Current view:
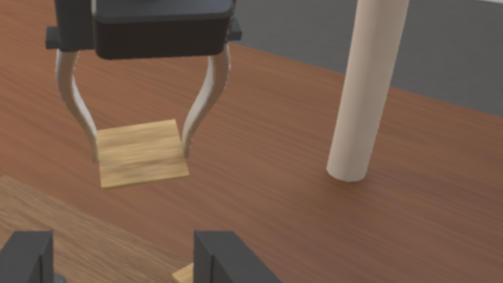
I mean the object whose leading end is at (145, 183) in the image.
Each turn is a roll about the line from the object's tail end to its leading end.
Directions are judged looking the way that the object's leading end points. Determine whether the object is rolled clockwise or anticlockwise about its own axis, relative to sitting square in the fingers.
Clockwise

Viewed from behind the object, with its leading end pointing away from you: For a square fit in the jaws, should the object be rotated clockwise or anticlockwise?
Anticlockwise

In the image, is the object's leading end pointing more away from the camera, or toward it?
Toward

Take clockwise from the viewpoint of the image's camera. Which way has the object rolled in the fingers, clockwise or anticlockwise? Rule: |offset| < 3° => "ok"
Anticlockwise
